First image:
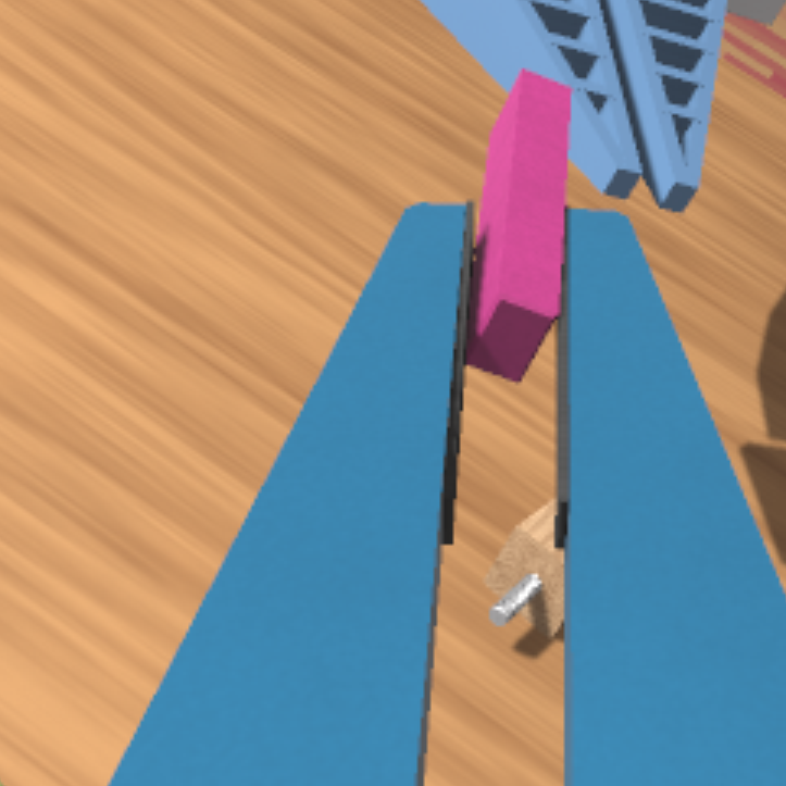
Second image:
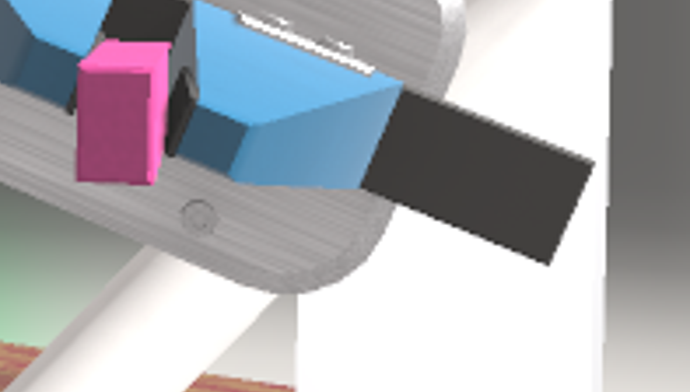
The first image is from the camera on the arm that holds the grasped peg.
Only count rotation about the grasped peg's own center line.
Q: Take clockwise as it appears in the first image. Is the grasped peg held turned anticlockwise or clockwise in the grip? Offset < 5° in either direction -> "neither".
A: Clockwise
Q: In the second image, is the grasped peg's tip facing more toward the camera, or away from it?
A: Toward
